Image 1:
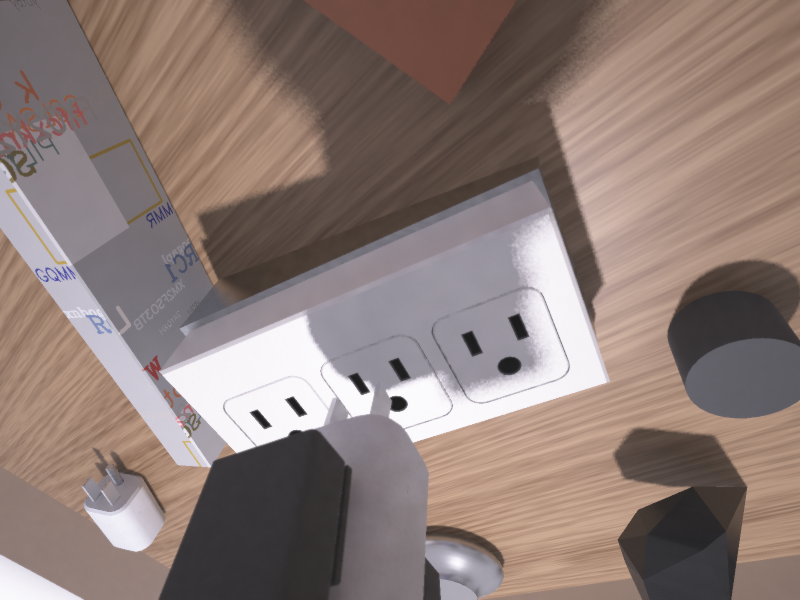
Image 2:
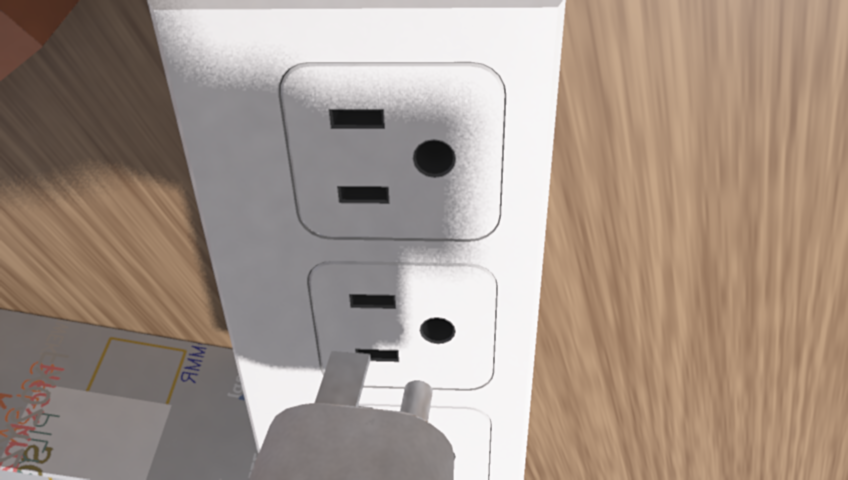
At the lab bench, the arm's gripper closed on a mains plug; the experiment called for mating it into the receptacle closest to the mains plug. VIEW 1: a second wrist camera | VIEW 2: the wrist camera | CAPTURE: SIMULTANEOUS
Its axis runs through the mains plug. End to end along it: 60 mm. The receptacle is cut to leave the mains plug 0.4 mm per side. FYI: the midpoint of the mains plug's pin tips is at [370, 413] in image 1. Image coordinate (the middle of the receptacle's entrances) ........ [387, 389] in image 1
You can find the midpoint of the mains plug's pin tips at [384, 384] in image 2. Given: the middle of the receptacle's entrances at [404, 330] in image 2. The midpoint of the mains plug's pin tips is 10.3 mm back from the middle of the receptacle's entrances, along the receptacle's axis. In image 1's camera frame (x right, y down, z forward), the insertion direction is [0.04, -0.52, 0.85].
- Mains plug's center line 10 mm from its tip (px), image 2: [372, 432]
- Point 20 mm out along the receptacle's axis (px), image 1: [382, 445]

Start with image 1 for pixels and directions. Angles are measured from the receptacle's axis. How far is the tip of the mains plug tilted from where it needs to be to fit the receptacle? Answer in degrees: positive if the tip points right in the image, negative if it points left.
+3°

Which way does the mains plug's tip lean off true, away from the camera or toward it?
Away

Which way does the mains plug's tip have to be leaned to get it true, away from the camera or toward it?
Toward
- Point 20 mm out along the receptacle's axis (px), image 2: [392, 418]
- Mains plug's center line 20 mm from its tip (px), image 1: [357, 473]
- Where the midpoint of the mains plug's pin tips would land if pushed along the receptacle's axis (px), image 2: [390, 341]
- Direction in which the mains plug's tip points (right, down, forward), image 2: [0.13, -0.59, 0.80]

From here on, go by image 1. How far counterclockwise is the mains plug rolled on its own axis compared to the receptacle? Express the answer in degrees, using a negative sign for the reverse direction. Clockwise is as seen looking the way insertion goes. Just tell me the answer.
-1
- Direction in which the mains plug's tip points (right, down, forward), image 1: [0.09, -0.47, 0.88]
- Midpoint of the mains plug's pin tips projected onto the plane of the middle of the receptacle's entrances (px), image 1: [374, 386]

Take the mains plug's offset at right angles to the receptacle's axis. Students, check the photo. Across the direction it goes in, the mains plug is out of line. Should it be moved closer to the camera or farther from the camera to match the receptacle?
Farther

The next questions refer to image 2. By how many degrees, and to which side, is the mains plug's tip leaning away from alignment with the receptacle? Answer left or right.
4 degrees, right

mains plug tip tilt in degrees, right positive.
4
